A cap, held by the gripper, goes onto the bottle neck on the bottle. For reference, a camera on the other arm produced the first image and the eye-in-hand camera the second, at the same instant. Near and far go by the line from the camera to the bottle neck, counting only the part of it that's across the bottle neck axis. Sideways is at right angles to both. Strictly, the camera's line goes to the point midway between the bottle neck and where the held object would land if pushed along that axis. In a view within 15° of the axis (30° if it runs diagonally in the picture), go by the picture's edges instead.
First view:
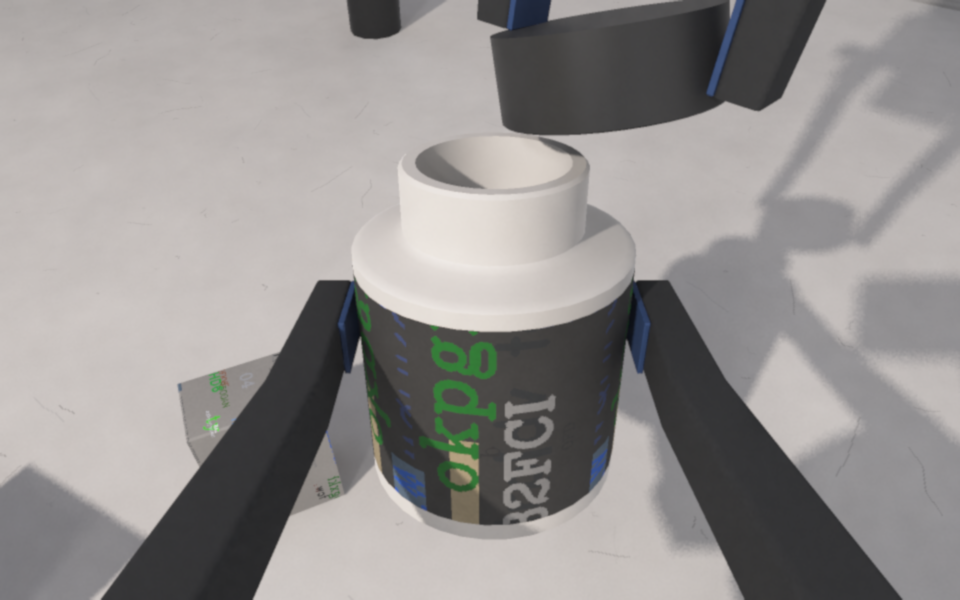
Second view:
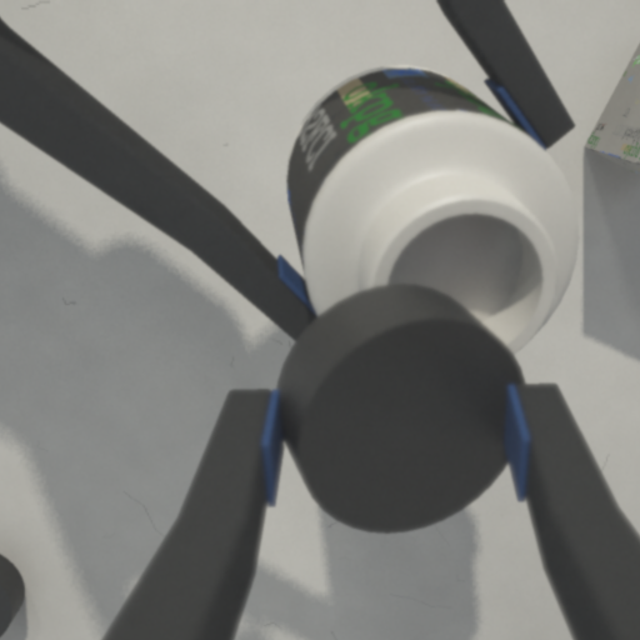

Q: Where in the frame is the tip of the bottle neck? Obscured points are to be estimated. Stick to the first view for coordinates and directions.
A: [493, 160]

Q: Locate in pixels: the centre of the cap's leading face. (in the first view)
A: [612, 107]

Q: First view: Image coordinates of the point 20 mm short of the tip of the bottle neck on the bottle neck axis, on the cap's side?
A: [494, 37]

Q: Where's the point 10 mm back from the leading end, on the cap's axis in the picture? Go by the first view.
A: [607, 44]

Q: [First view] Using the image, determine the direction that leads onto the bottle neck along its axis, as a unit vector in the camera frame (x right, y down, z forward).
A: [0.00, 0.86, 0.51]

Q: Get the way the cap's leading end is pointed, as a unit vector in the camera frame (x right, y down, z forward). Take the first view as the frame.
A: [0.15, 0.90, 0.41]

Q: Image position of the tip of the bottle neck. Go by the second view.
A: [465, 290]

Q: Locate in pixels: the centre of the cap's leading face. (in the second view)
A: [385, 389]

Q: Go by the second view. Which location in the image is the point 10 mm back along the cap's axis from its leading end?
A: [407, 418]

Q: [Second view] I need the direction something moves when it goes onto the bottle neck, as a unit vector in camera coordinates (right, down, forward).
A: [-0.17, -0.48, 0.86]

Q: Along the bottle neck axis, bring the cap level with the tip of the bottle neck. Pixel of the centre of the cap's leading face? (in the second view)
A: [376, 363]

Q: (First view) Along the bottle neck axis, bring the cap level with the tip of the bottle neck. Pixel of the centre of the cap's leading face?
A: [607, 159]

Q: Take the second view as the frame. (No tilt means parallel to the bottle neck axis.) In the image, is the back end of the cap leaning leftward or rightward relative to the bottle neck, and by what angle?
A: Rightward, 10°

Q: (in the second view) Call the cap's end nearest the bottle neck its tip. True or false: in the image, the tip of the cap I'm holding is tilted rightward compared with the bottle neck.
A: False

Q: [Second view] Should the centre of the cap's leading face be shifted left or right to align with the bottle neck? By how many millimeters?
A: right, 18.9 mm

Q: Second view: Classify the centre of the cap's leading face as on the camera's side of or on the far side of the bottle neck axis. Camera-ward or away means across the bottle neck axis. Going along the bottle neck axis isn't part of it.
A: far side

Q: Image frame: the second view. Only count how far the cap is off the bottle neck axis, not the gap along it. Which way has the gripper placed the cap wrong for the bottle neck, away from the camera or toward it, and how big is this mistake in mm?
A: Away from the camera, 5.4 mm.
